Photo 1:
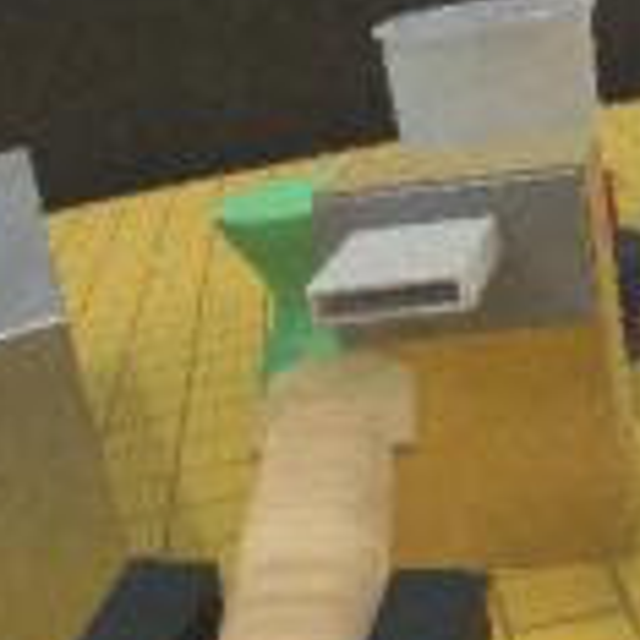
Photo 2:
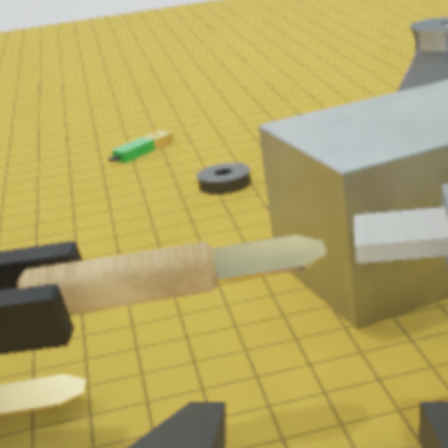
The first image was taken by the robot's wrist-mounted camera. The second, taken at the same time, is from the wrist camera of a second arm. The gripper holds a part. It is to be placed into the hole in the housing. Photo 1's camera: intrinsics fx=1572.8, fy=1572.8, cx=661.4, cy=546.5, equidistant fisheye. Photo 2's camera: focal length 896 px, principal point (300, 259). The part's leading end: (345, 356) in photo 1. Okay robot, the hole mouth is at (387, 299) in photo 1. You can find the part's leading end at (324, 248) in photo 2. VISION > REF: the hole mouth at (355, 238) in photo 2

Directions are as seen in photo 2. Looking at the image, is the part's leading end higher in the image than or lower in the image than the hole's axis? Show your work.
Tip at (324, 248), hole at (355, 238)
Gap along the axis ≈ 10.0 mm
Pushed straight in, it lands at (355, 245)
Its miss has a component of 7.0 px down in the image
Scale that way ≈ 3.16 px/mm
Offset = 7.0 / 3.16 = 2.2 mm
Answer: lower

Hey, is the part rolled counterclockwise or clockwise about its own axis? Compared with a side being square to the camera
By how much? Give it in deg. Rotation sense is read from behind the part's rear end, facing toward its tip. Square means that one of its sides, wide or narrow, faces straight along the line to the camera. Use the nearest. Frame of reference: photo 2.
clockwise, 32 degrees

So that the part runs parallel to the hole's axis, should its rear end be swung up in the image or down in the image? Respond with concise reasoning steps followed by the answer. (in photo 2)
Tip at (324, 248)
50 mm back along its center line: (170, 272)
If it were straight, that would be at (172, 260)
The difference has a component of 11.6 px down in the image
At about 3.13 px/mm, that's 11.6 / 3.13 = 3.7 mm
Its rear end leans asin(3.7 / 50) = 4° that way, so its tip points up in the image
Answer: up

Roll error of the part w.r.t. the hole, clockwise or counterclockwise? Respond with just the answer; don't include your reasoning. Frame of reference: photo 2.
clockwise

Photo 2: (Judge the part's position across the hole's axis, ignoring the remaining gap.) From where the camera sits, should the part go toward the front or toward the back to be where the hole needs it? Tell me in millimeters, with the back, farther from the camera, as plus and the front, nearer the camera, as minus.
-6.0 mm

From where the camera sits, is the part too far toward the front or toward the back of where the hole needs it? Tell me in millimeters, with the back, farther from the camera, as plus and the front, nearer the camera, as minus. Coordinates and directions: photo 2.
+6.0 mm

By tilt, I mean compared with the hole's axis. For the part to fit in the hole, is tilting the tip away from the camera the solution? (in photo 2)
No

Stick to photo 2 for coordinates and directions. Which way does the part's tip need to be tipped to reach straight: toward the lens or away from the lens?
Toward the lens, by 10°.

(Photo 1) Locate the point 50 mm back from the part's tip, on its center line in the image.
(323, 503)

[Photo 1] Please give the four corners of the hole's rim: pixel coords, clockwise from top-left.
(314, 296), (456, 280), (460, 303), (319, 319)

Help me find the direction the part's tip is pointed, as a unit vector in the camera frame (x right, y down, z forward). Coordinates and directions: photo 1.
[-0.14, -0.43, 0.89]

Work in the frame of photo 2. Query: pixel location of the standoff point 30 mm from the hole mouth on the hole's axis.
(260, 246)

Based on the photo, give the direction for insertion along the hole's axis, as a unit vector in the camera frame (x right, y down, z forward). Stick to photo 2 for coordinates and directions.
[0.99, -0.08, -0.07]

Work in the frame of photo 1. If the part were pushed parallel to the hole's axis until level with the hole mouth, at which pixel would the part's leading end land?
(362, 332)

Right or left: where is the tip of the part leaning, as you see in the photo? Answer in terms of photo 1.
left
